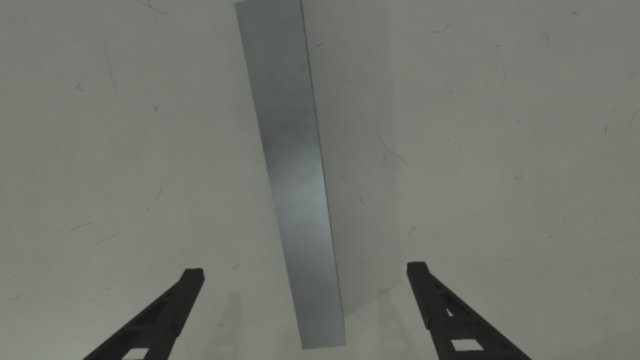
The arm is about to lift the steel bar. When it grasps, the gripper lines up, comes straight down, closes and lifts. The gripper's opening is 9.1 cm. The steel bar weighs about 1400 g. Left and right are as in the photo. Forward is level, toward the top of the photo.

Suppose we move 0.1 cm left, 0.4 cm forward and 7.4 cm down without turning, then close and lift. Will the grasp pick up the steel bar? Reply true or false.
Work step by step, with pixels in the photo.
Open fingertips: (235, 196) and (379, 191)
Their height above the table: 1.2 cm
Way in: clear.
The fingers overlap it by 1.4 cm from their tips.
Width at the pads: 3.1 cm
Once gripped, the pads press on it about 5° from head-on.
Weight: about 1400 g
Center of mass: (302, 198), 0.3 cm horizontally from the middle of where it's gripped
The pads can hold that.
Answer: true
